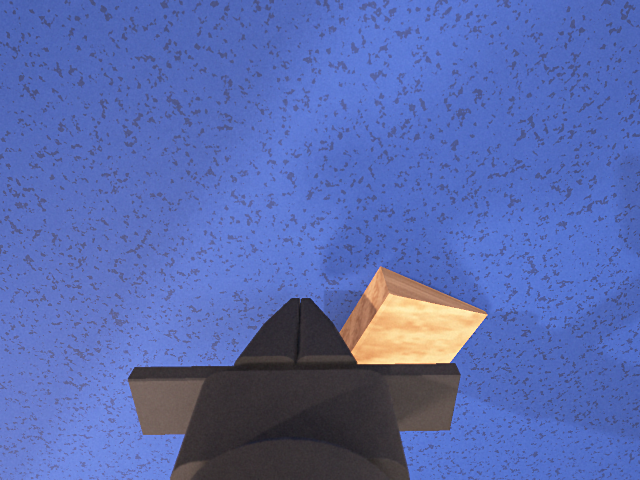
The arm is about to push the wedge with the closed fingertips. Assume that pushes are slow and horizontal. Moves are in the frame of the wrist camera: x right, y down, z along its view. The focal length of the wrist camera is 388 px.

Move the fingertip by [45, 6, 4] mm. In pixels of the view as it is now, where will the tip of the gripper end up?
[402, 322]

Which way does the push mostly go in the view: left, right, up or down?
right

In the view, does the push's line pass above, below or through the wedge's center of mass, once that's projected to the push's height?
Above it

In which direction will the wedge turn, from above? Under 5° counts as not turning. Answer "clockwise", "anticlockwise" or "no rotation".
clockwise

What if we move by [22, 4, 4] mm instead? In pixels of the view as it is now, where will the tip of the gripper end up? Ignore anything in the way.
[351, 316]

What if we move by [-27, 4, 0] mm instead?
[239, 319]
